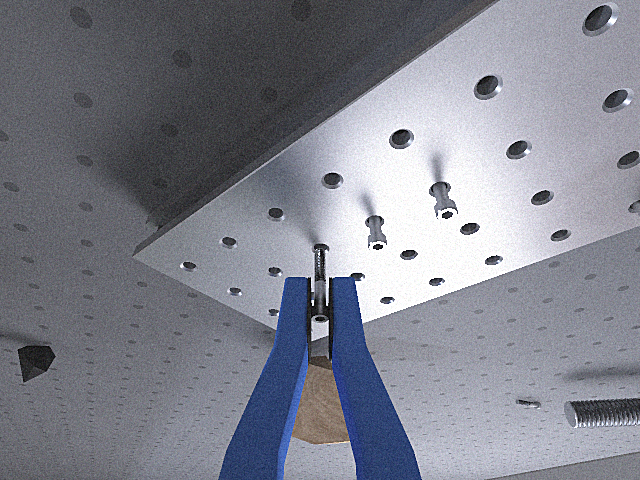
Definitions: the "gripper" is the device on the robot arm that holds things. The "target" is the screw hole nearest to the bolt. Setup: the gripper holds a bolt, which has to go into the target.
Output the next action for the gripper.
It's lined up and straight, so slide it straight in.
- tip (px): [320, 251]
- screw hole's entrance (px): [320, 249]
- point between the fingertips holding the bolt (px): [319, 293]
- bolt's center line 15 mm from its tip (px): [320, 286]
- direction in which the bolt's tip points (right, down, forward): [0.00, -0.77, 0.64]
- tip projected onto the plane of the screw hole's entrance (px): [320, 248]
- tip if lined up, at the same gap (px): [320, 251]
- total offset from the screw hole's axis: 0 mm
